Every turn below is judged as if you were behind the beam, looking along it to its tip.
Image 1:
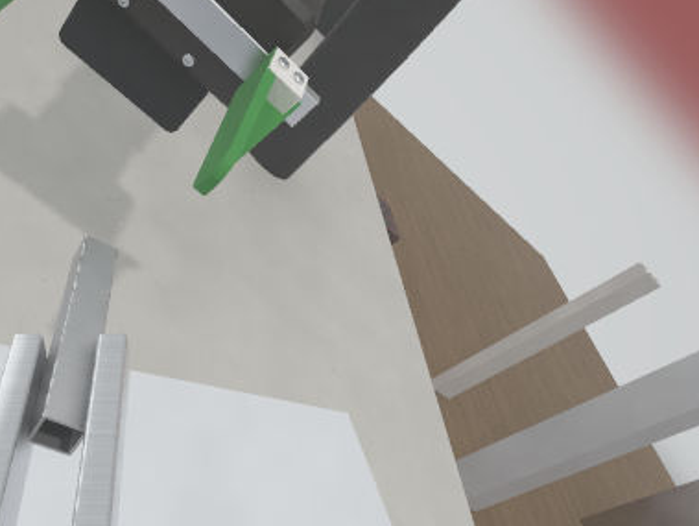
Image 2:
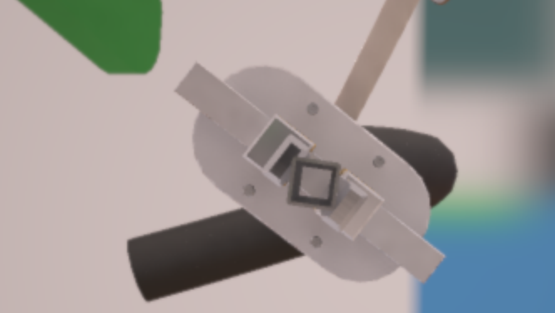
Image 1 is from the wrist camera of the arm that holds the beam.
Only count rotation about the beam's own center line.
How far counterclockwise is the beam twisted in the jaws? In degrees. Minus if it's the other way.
-30
